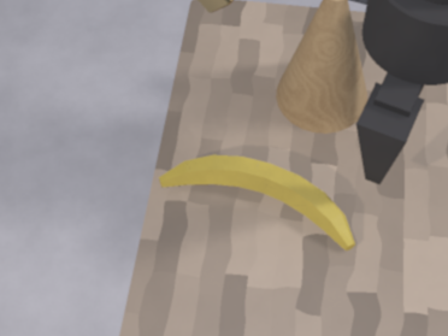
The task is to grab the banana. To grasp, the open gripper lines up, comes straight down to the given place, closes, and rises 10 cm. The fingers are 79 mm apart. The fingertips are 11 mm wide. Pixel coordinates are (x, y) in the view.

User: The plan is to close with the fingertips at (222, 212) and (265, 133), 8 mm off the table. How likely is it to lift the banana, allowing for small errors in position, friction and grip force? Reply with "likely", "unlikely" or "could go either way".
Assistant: likely
